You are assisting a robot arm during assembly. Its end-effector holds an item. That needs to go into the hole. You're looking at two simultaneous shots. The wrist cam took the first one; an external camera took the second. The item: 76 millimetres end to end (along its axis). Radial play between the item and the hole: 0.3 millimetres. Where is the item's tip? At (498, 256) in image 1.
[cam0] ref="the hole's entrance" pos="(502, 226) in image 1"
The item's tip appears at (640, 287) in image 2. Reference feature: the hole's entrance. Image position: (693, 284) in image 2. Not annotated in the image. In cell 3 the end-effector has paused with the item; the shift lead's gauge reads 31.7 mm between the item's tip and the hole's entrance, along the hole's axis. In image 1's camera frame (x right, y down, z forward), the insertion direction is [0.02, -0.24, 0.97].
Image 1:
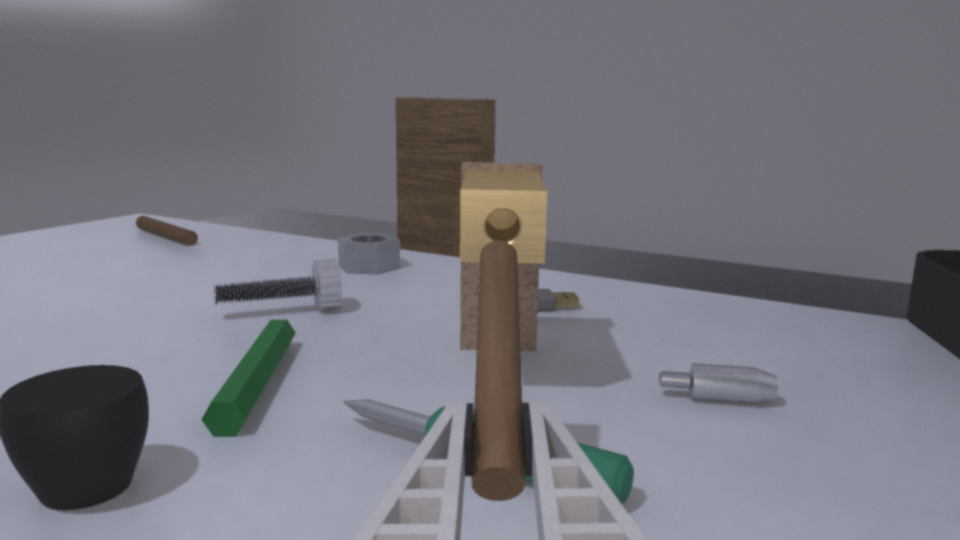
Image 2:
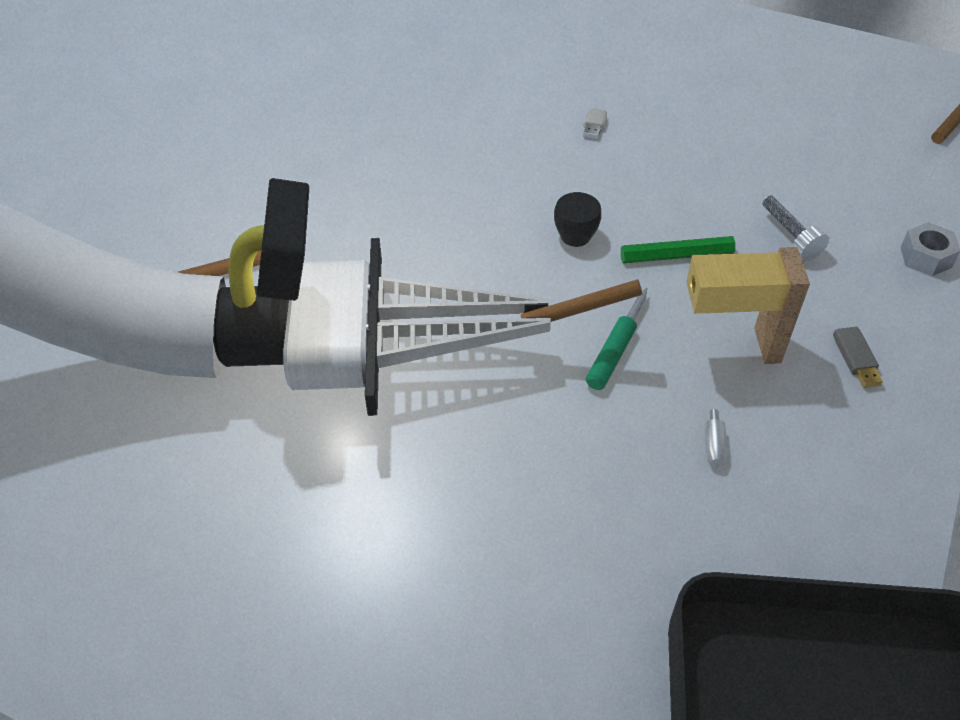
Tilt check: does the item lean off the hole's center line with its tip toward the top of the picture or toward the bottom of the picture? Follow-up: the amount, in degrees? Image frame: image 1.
22 deg up
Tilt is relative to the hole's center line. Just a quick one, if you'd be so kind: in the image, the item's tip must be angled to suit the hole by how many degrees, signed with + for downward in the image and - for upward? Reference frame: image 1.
+22°
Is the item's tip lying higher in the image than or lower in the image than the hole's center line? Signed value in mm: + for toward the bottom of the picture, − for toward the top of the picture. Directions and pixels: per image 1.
2.1
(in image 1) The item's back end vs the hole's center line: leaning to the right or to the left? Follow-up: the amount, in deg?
0 deg
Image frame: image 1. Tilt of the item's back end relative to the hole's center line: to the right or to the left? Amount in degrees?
0 deg
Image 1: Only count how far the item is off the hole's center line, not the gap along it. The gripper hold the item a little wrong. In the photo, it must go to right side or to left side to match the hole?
Right side
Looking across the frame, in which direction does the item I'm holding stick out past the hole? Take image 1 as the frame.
To the left.
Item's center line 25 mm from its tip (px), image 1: (498, 314)
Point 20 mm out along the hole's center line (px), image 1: (503, 239)
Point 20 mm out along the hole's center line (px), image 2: (660, 285)
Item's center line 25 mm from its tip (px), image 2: (600, 298)
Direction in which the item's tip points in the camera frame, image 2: [0.93, -0.27, -0.26]
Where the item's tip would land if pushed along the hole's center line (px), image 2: (692, 285)
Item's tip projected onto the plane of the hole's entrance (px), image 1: (498, 233)
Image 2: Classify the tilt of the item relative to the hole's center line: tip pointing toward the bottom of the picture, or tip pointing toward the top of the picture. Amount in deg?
15 deg up
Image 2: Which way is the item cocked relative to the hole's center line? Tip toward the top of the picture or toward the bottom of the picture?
Up
